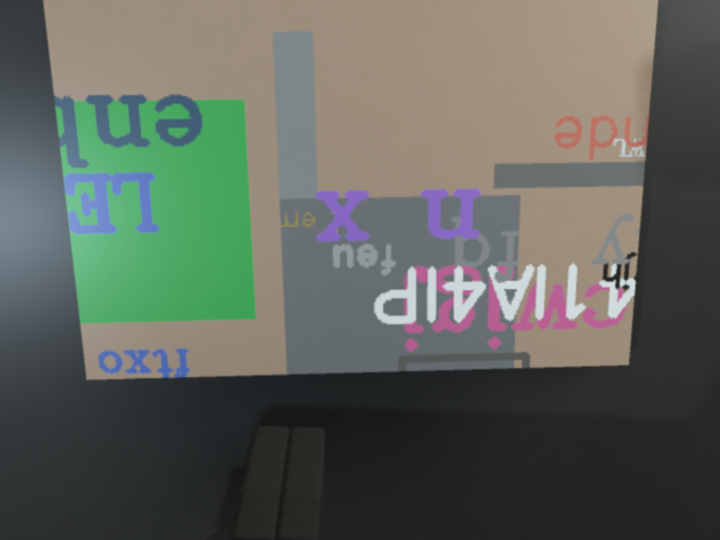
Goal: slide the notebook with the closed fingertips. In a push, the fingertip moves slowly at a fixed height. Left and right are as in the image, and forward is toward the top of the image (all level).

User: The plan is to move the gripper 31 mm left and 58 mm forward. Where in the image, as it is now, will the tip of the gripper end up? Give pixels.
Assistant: (151, 220)

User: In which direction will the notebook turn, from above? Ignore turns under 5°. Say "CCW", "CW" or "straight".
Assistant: CW
